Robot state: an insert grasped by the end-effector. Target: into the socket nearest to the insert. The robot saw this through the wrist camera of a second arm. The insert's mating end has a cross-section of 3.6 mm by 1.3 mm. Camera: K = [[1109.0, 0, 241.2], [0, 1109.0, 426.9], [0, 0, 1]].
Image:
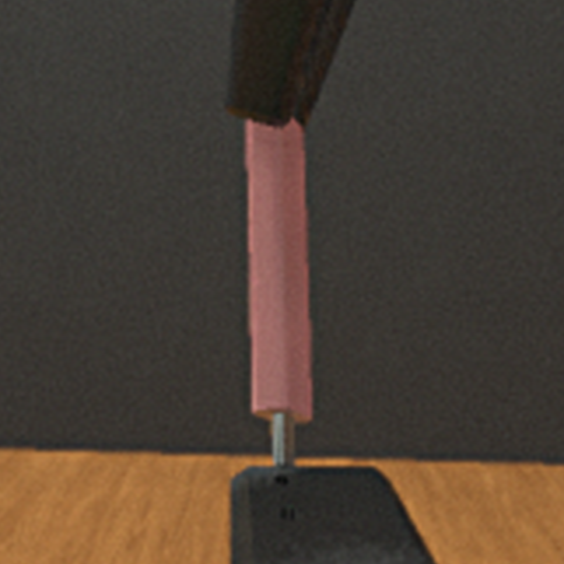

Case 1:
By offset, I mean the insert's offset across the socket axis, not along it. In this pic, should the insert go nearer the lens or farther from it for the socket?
Farther
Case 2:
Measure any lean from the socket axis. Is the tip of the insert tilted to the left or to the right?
The tip is tilted to the right.
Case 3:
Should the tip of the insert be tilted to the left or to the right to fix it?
The tip should be tilted to the left.
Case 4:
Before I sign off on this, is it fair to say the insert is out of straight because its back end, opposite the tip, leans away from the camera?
Yes
